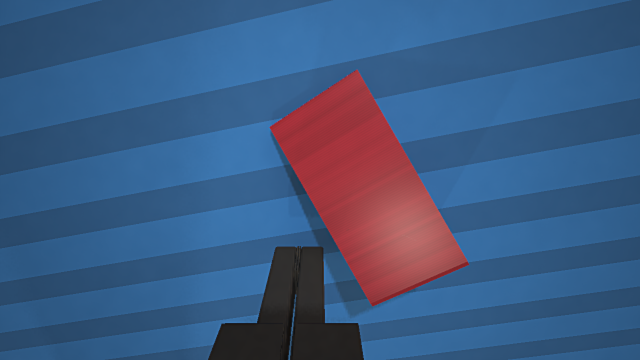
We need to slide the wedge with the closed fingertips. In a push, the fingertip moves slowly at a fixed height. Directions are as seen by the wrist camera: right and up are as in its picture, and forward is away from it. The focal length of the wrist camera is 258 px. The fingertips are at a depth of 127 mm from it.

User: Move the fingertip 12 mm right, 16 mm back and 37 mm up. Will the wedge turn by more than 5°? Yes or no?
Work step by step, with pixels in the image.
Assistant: The push goes from (299, 257) to (323, 181).
In the image, it goes mostly up.
The center of mass is at (375, 206).
The push's line passes left of the center of mass.
Pushing up, left of the center of mass, turns it clockwise.
Answer: Yes

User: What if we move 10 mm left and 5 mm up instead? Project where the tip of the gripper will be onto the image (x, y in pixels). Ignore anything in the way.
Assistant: (279, 246)

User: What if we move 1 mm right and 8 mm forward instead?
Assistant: (302, 252)

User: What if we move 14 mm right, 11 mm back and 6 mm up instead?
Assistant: (329, 251)
